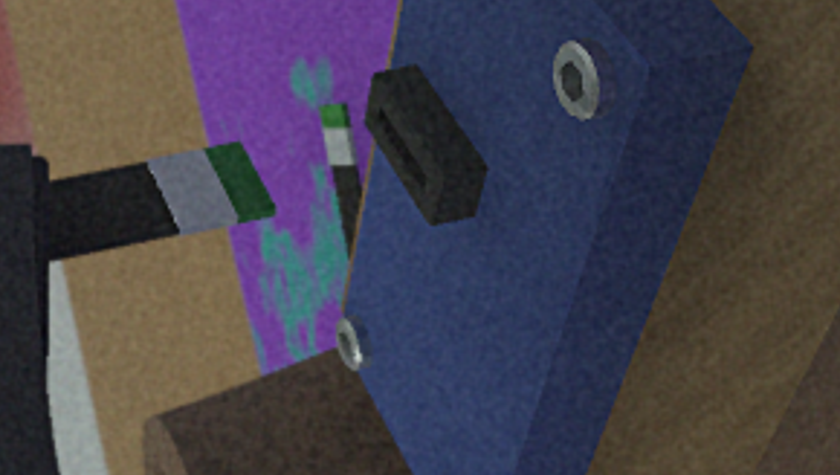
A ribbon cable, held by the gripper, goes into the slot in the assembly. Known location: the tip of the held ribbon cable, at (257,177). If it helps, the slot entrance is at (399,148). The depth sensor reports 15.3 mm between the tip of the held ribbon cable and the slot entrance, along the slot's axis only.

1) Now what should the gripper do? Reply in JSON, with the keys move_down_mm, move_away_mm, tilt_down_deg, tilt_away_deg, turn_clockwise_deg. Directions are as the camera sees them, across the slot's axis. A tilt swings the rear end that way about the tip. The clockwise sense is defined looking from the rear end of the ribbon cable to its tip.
{"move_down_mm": 0.0, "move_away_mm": 0.0, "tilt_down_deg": 0, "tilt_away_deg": 0, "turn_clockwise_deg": 0}
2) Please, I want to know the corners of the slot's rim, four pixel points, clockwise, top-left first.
(377,104), (425,177), (421,193), (374,120)
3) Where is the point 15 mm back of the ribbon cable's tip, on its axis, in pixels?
(113,207)
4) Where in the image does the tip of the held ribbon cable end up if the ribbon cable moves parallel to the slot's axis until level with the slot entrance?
(399,148)
